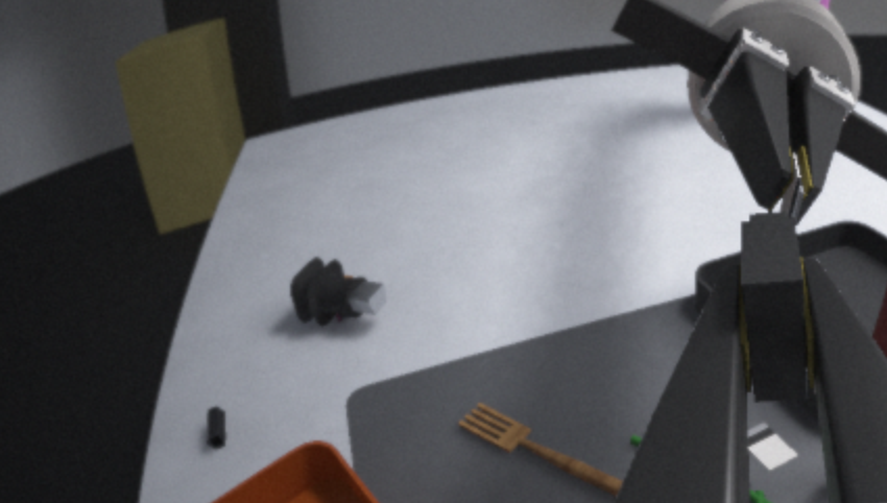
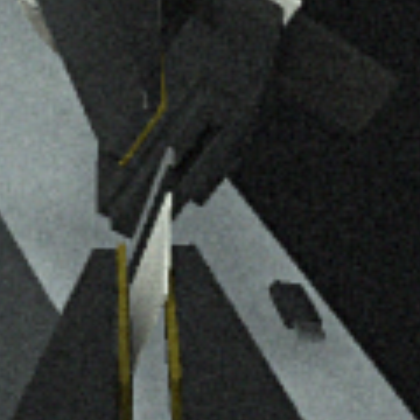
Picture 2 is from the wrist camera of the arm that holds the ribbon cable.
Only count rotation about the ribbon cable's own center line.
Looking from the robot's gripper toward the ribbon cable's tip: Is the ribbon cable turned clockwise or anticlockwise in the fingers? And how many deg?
Clockwise, 19°
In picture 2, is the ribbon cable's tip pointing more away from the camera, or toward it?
Away
